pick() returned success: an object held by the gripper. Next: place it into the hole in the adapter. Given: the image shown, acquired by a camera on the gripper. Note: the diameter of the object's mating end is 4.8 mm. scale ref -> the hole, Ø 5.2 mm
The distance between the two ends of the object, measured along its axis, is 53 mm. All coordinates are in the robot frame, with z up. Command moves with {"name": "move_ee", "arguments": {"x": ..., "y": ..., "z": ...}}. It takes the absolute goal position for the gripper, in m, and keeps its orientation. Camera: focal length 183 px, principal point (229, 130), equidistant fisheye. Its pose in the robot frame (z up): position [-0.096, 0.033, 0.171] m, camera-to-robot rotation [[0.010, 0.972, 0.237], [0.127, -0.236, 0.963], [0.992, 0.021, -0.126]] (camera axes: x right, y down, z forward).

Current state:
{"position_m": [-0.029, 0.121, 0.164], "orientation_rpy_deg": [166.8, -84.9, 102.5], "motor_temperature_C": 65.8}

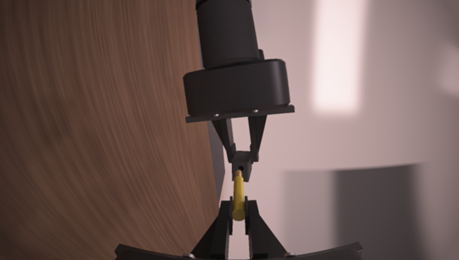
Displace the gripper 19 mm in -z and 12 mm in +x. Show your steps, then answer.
Now at [-0.029, 0.121, 0.164]
Move by [0.012, 0.000, -0.019]
x: -0.029 + 0.012 = -0.017
y: 0.121 + 0.000 = 0.121
z: 0.164 - 0.019 = 0.145
Final answer: {"name": "move_ee", "arguments": {"x": -0.017, "y": 0.121, "z": 0.145}}

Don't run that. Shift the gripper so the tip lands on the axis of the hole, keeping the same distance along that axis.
{"name": "move_ee", "arguments": {"x": -0.027, "y": 0.121, "z": 0.164}}
